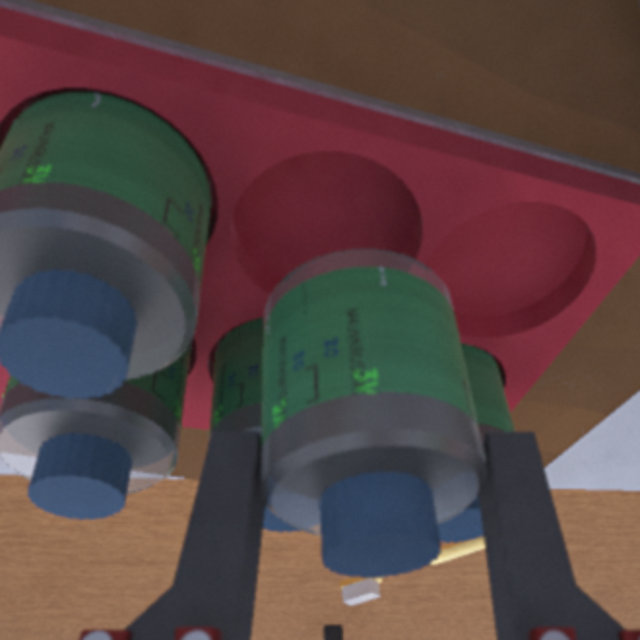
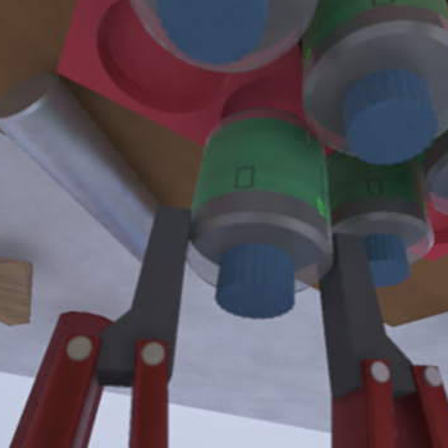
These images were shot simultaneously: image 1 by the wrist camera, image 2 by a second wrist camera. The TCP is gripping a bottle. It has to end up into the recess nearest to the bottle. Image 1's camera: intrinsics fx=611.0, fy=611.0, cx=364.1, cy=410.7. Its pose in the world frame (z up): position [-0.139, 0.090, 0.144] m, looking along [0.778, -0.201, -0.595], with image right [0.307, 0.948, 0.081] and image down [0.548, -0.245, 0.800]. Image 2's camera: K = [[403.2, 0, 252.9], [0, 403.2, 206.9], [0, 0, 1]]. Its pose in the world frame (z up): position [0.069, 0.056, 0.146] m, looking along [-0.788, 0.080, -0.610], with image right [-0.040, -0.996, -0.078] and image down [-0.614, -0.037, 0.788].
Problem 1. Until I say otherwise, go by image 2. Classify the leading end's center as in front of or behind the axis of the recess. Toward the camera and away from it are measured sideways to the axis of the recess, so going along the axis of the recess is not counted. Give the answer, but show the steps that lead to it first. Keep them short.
Image 2: leading end at (264, 154), recess at (278, 126)
Image 1: leading end at (358, 315), recess at (328, 240)
Let g be the gap along the axis, d the offset away from image 2's camera, and s the offset to the right in image 2
s ≈ -4.6 mm
In image 2 it looks 10.4 mm out along the axis: 0.65 g + 0.76 d + 0.02 s = 10.4
In image 1 it looks 17.8 mm out along the axis: 0.61 g - 0.77 d + 0.19 s = 17.8
Solving: g = 23.1 mm, d = -6.0 mm
So: in front

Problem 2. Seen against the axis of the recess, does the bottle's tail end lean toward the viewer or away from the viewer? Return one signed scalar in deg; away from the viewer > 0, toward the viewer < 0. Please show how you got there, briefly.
If it were straight, the bottle would be seen about 45° from end-on
It's seen about 42° from end-on
Its tail end leans 45 - 42 = 3° toward the viewer, so its leading end points away from the viewer
So: -3

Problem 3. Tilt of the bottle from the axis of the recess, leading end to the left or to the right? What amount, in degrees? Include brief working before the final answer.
Leading end at (264, 154)
50 mm back along its center line: (256, 269)
If it were straight, that would be at (254, 272)
The difference has a component of 2.3 px to the right
At about 3.38 px/mm, that's 2.3 / 3.38 = 0.7 mm
Its tail end leans asin(0.7 / 50) = 1° that way, so its leading end points to the left
So: left, 1°

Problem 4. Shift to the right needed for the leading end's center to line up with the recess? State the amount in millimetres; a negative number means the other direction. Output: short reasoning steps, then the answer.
Leading end at (264, 154), recess at (278, 126)
Gap along the axis ≈ 23.0 mm
Pushed straight in, it lands at (268, 114)
Its miss has a component of 11.0 px to the left
Scale that way ≈ 2.42 px/mm
Offset = 11.0 / 2.42 = 4.5 mm
So: +4.5
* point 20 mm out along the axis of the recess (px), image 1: (332, 293)
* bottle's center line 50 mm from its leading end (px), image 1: (376, 505)
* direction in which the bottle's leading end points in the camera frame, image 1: [-0.08, -0.83, 0.56]
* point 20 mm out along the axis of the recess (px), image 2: (276, 160)
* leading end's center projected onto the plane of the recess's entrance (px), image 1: (351, 253)

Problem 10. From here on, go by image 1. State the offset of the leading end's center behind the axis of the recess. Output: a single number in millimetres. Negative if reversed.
+4.9

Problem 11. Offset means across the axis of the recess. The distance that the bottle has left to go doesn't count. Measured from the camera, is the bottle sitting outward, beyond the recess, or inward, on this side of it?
Outward
